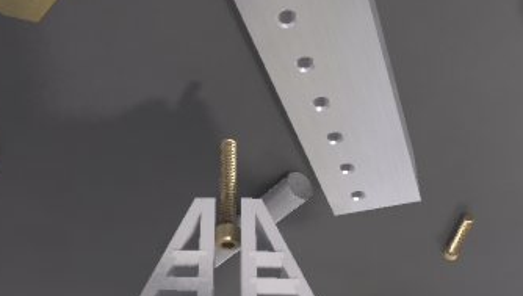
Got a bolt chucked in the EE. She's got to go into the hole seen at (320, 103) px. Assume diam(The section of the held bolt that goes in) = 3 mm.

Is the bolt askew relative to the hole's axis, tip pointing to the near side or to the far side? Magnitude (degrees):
0.0 degrees

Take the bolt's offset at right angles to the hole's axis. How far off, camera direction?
7.5 mm too close to the camera.

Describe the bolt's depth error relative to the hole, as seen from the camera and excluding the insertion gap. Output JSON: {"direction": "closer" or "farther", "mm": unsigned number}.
{"direction": "closer", "mm": 7.5}
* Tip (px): (228, 143)
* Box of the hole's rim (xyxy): [312, 98, 328, 108]
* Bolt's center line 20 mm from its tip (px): (227, 235)
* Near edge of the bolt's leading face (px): (228, 138)
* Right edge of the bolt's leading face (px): (236, 142)
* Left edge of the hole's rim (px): (312, 104)
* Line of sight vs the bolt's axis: 53.0 degrees
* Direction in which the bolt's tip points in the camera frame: [0.04, -0.85, 0.53]
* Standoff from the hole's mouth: 14.7 mm
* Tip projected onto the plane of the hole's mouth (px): (229, 84)
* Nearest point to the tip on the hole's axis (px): (325, 161)
